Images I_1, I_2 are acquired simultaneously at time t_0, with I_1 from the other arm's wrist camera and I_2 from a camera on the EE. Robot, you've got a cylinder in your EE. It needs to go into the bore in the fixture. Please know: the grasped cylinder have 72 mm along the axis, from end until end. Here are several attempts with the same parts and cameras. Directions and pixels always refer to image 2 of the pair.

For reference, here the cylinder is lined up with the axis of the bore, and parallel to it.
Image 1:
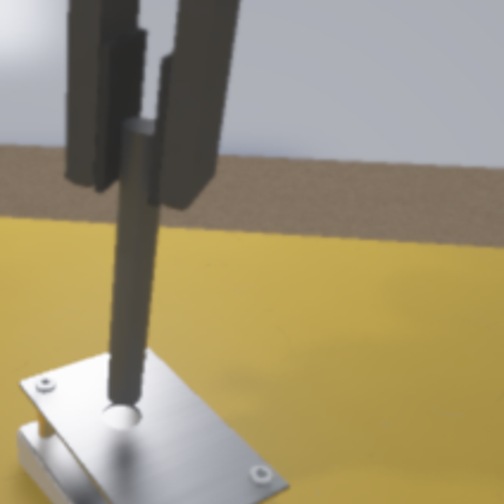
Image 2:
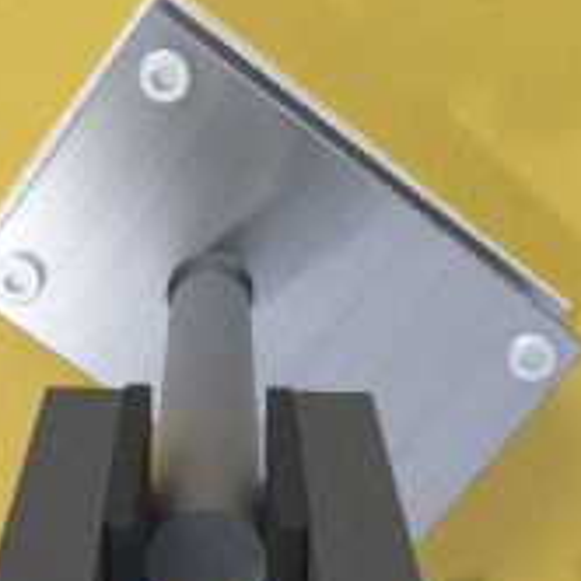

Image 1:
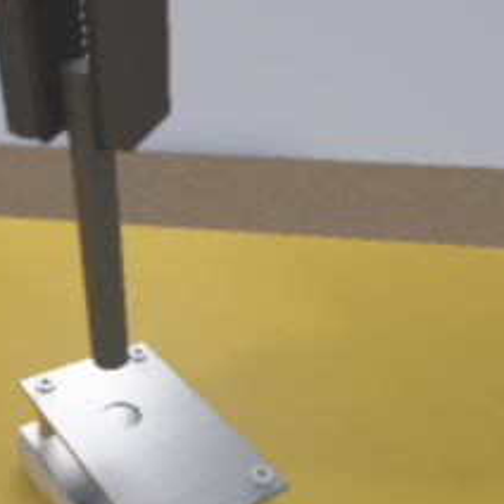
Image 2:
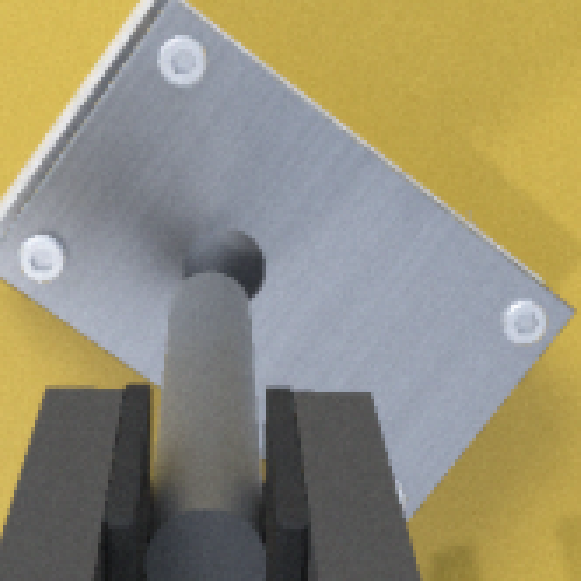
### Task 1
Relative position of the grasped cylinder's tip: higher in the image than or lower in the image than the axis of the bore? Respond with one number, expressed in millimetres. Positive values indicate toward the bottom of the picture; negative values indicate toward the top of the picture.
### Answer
1

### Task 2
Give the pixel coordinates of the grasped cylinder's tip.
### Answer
[210, 311]

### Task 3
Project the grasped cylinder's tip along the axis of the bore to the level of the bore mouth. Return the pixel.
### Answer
[195, 279]

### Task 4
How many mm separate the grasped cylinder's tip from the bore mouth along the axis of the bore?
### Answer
19 mm

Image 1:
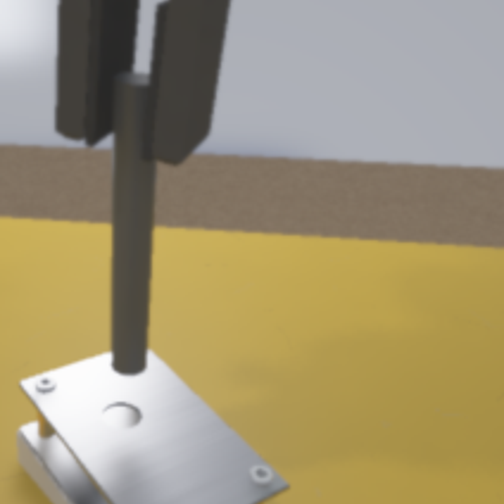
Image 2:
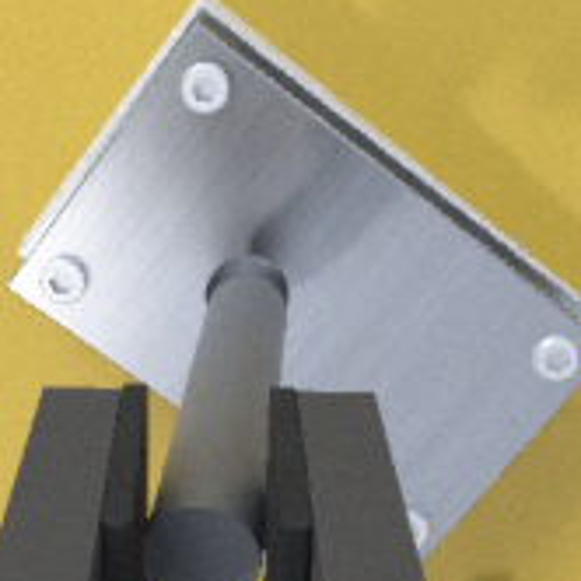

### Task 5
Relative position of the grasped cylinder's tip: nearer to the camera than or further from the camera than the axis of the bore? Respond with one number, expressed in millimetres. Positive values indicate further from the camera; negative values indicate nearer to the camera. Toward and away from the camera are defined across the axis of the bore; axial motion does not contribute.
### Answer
-2

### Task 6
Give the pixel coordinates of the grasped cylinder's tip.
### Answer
[246, 315]

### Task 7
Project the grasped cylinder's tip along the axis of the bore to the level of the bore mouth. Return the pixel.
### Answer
[247, 281]

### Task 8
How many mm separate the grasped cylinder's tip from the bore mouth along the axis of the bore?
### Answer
16 mm
